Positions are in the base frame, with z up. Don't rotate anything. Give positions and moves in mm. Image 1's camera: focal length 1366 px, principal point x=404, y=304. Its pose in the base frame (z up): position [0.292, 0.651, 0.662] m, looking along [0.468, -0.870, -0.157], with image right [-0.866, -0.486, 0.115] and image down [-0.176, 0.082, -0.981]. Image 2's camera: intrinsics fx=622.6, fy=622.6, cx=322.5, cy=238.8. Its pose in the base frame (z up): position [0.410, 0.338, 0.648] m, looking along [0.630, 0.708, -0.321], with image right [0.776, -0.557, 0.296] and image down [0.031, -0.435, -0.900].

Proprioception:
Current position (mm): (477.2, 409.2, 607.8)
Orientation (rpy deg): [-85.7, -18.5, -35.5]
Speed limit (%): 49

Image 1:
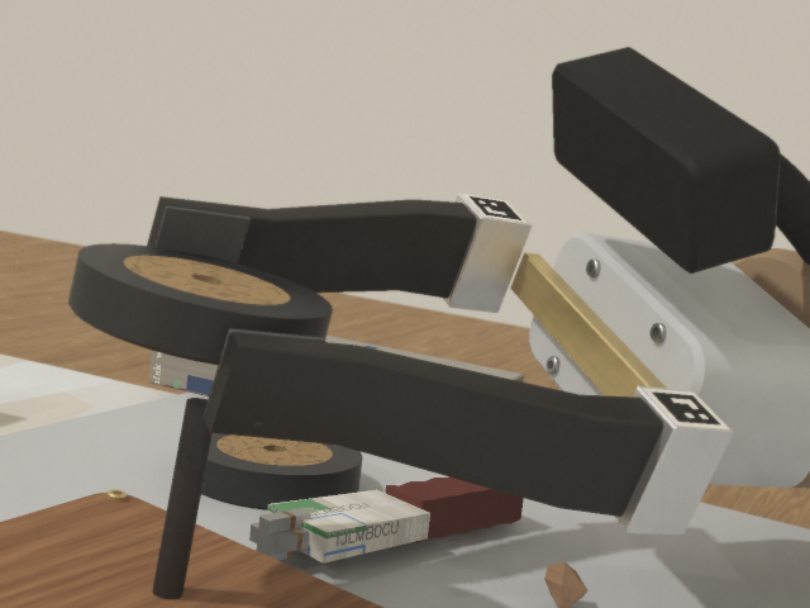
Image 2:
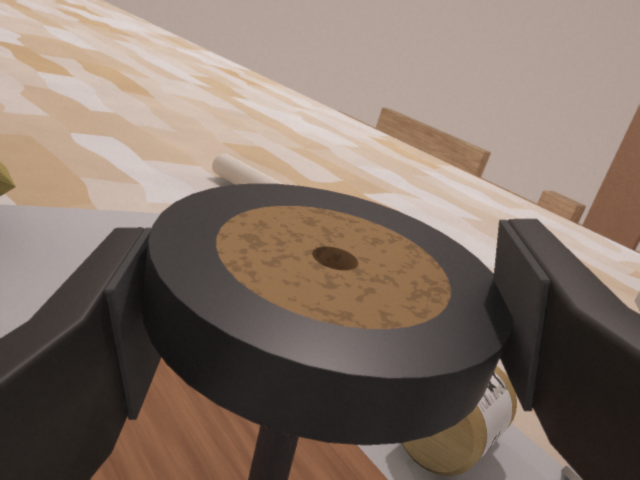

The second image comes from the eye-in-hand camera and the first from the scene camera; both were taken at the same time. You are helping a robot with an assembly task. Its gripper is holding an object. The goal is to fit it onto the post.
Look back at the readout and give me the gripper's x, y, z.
(477.2, 409.2, 607.8)

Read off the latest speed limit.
49%

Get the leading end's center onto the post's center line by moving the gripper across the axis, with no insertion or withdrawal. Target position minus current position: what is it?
(-4.0, -1.6, -0.4)
